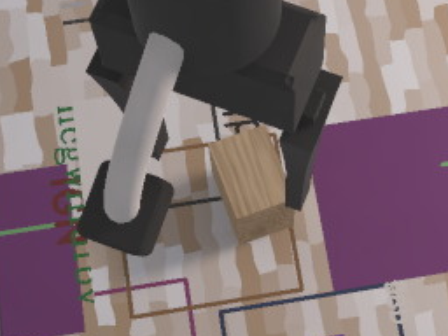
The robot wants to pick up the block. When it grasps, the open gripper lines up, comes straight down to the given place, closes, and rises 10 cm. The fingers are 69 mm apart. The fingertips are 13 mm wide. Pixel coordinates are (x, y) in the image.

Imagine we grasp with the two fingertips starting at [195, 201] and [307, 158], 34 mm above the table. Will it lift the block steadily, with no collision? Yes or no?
Yes
